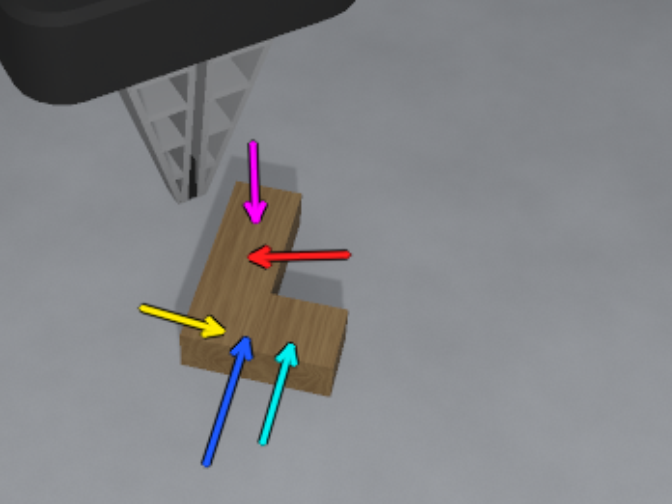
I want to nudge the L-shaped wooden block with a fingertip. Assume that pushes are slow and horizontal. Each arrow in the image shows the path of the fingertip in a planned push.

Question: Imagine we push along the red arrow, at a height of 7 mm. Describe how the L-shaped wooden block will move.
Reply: It slides, and turns counterclockwise by about 30° (seen from above).
